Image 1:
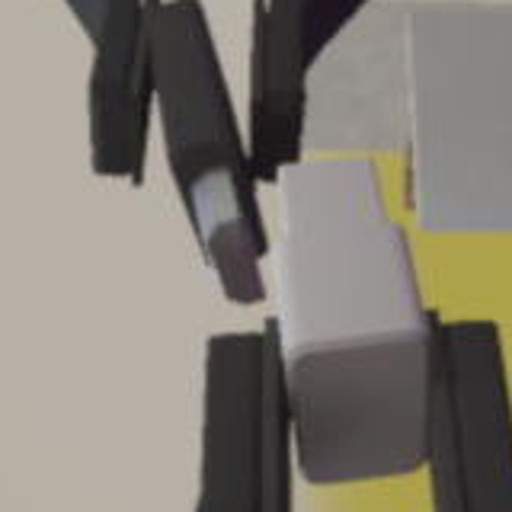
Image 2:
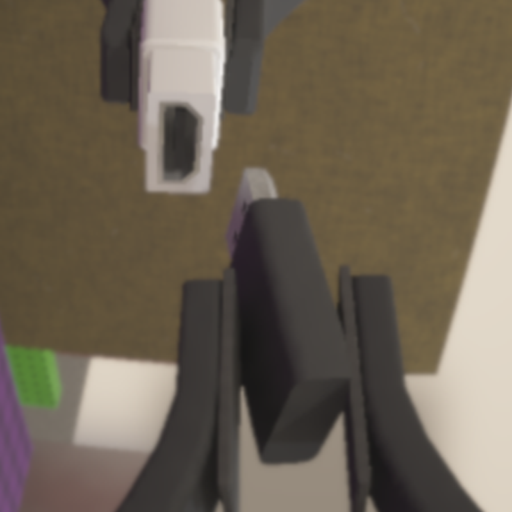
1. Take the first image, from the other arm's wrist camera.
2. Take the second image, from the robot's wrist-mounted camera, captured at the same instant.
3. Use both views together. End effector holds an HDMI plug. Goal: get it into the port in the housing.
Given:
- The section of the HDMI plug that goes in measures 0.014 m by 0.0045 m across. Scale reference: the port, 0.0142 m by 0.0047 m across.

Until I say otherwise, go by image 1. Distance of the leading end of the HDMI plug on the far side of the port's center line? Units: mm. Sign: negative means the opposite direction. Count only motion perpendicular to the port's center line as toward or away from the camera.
8

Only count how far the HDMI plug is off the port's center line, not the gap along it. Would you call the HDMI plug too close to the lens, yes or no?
No

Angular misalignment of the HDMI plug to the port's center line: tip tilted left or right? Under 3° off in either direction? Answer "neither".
Right

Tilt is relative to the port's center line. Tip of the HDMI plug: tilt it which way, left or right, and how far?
6° to the left

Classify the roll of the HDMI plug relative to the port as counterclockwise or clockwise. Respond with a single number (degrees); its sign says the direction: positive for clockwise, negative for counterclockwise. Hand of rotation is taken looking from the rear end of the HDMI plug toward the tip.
8

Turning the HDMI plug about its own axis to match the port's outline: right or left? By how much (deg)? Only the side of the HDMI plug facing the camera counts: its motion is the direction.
8° right

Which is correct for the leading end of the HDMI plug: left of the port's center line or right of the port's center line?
Left

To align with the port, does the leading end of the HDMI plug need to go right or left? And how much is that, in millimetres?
11 mm right
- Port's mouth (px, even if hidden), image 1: (330, 228)
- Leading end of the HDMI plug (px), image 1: (234, 267)
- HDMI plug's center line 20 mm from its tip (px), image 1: (207, 148)
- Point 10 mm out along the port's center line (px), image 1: (319, 163)
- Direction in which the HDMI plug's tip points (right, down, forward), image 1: [0.25, 0.61, -0.75]
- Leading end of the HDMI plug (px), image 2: (249, 202)
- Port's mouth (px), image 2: (179, 144)
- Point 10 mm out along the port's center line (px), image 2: (180, 194)
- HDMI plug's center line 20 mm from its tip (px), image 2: (276, 309)
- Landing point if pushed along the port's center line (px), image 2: (247, 185)
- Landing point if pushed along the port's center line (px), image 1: (236, 291)

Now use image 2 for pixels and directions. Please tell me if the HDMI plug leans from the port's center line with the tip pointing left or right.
Left

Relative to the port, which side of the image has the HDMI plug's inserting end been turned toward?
Left
